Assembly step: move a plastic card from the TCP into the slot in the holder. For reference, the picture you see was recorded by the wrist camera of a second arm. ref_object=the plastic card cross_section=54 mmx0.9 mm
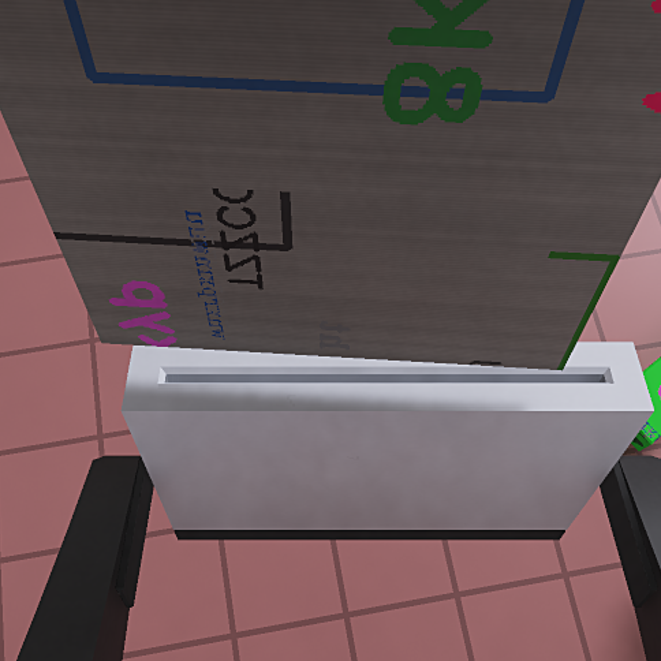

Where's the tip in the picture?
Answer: (329, 354)

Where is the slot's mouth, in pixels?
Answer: (385, 375)

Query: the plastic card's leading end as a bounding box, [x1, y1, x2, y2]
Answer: [113, 338, 550, 370]

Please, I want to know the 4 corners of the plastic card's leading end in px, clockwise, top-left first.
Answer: (115, 338), (549, 364), (550, 370), (113, 345)

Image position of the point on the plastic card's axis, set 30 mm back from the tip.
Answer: (333, 133)

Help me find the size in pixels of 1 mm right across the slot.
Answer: 8.2

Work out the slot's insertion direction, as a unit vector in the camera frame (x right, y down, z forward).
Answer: [0.00, 0.55, 0.84]

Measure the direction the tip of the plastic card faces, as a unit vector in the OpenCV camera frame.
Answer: [0.00, 0.53, 0.85]

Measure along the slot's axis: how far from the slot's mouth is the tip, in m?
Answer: 0.0045 m

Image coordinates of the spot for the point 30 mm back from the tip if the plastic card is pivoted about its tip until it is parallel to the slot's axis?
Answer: (333, 129)

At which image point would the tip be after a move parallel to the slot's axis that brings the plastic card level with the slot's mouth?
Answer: (329, 377)

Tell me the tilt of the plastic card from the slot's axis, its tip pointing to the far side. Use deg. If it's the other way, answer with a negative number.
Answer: +1

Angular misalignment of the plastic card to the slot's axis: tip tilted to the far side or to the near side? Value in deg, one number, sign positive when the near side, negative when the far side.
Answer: -1

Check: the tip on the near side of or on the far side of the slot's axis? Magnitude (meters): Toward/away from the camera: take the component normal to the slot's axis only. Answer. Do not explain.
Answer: Near side, 0.0009 m

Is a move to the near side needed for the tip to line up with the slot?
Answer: No

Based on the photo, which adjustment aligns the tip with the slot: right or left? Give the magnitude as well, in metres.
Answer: Right, 0.0069 m

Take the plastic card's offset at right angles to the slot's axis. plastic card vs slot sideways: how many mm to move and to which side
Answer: 6.9 mm, right

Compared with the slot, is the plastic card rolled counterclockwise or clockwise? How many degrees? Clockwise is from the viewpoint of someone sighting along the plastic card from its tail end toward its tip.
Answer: Clockwise, 4°
